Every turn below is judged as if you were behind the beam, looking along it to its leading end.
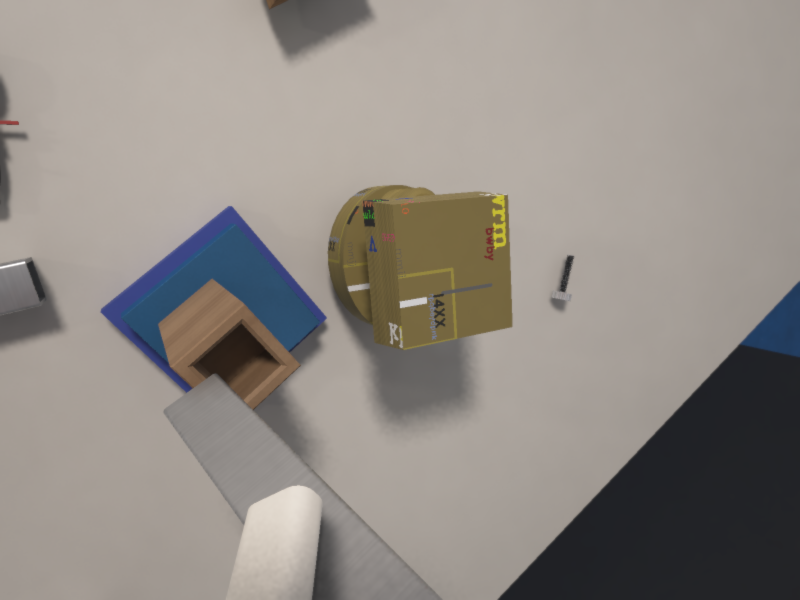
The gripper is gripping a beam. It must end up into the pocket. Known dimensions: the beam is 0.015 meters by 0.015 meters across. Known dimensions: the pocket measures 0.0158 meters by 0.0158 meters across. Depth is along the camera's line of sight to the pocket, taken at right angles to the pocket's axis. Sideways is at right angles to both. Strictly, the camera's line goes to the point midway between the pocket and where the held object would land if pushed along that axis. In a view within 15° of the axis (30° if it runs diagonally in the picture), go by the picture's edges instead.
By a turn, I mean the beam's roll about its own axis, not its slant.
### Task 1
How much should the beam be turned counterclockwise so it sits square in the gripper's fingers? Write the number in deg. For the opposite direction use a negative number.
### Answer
9.2

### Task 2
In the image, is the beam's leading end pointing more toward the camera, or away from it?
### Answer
Away
